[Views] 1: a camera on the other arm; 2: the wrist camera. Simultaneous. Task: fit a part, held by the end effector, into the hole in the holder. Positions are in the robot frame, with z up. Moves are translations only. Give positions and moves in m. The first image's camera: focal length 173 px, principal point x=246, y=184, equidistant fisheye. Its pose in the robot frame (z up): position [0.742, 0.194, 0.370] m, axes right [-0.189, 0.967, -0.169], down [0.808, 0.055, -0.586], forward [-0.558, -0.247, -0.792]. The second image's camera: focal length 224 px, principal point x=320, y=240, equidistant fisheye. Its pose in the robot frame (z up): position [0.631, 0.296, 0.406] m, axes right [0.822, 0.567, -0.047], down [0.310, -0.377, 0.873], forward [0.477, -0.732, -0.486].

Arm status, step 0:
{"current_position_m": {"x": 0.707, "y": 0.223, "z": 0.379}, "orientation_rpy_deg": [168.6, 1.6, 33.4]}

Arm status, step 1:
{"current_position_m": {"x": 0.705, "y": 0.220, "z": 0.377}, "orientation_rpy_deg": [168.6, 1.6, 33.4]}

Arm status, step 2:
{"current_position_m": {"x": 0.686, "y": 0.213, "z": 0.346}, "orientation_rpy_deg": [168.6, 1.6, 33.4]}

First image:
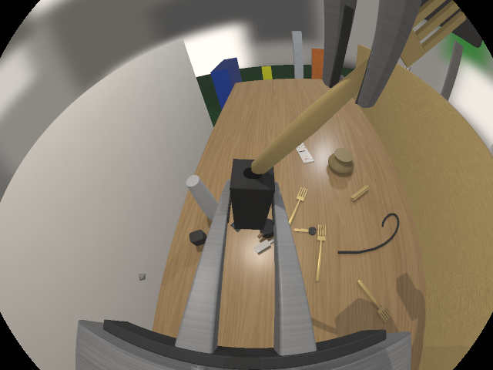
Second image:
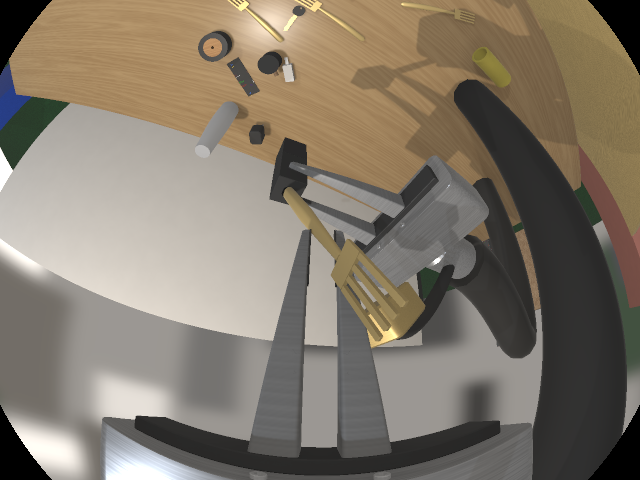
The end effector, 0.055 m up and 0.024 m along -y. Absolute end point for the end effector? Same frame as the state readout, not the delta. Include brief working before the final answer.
Now at {"x": 0.686, "y": 0.213, "z": 0.346}
Move by {"x": 0.000, "y": -0.024, "z": 0.055}
x: 0.686 + 0.000 = 0.686
y: 0.213 - 0.024 = 0.189
z: 0.346 + 0.055 = 0.401
Answer: {"x": 0.686, "y": 0.189, "z": 0.401}
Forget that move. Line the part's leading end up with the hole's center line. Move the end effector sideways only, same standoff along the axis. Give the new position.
{"x": 0.687, "y": 0.212, "z": 0.346}
